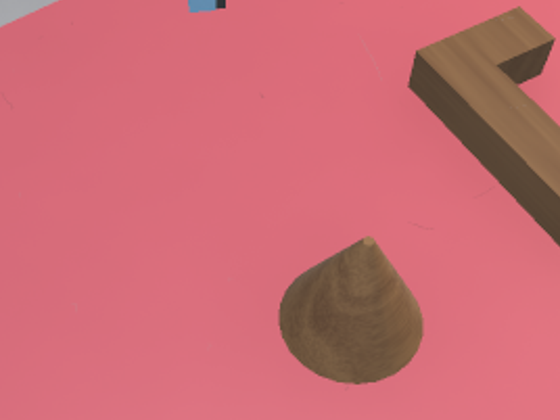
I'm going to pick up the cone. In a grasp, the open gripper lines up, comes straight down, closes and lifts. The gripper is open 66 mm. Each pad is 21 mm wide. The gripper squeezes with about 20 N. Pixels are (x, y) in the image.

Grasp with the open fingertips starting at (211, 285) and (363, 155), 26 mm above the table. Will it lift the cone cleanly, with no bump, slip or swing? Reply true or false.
false
